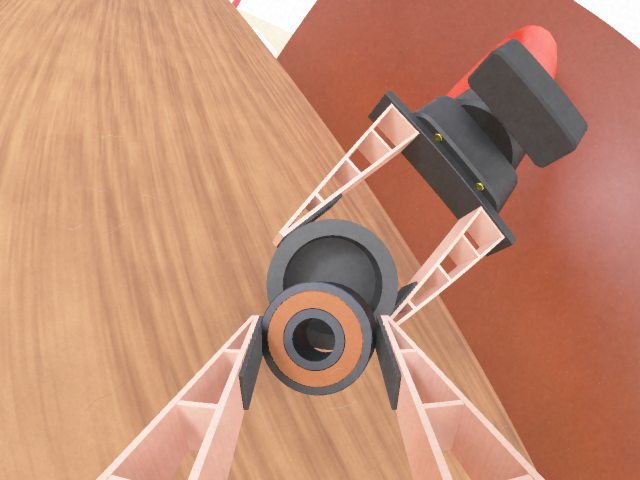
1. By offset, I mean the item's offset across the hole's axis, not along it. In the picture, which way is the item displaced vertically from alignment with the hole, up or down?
Down
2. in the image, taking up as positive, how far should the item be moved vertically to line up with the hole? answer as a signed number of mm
+15.8 mm
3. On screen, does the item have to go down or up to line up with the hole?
Up
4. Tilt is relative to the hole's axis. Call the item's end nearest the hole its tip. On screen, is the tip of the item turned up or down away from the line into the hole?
down
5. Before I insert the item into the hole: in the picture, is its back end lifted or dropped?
Lifted
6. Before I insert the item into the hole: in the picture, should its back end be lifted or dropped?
Dropped
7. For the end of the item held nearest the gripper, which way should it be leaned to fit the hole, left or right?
right
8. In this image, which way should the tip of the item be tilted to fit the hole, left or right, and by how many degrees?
Left, 15 degrees
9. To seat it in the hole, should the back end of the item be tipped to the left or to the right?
right
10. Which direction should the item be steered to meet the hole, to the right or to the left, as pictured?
It should be steered to the right.
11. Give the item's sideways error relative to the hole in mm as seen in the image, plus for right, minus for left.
-2.9 mm
